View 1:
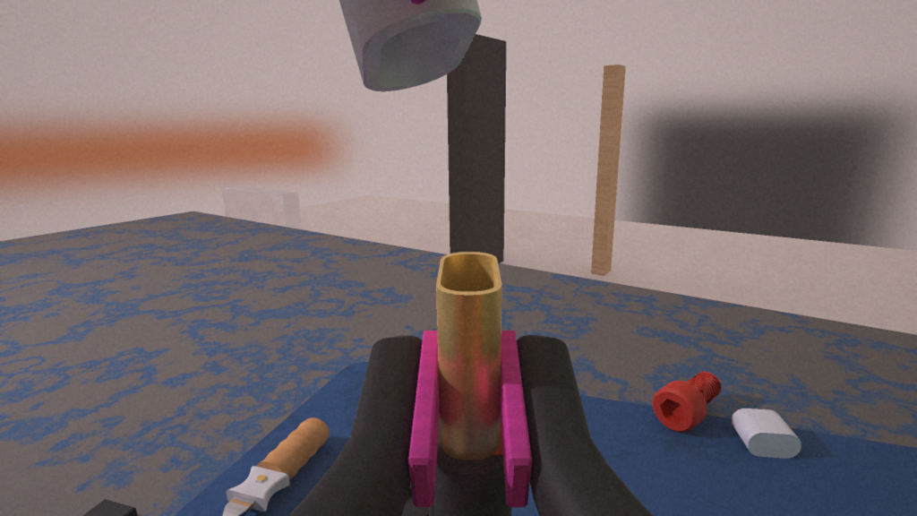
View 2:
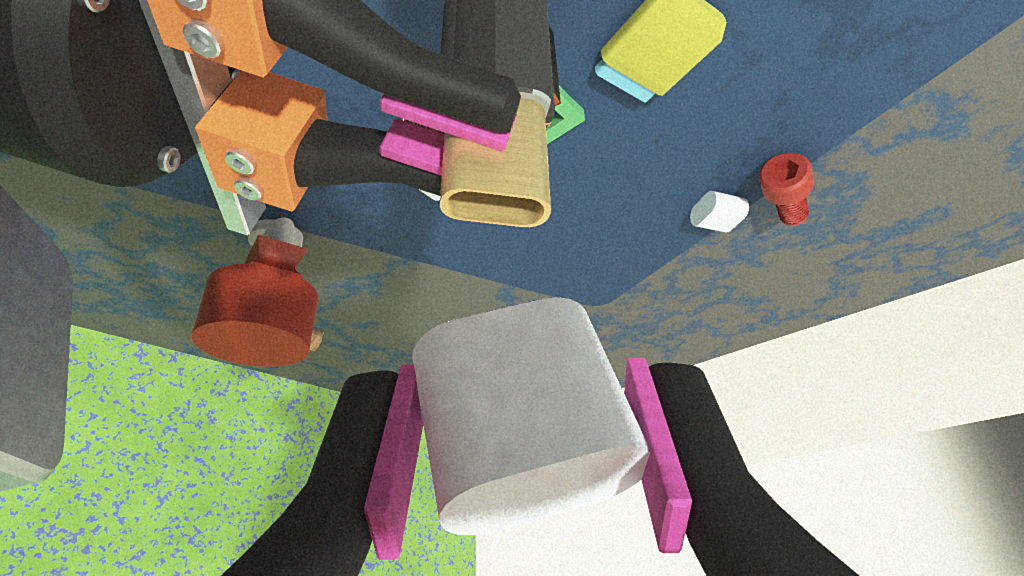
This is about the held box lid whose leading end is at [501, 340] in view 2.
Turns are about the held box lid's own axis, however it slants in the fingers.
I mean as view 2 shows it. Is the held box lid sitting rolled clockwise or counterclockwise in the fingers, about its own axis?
counterclockwise

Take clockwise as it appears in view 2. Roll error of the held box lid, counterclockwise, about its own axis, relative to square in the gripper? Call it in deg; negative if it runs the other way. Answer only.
2
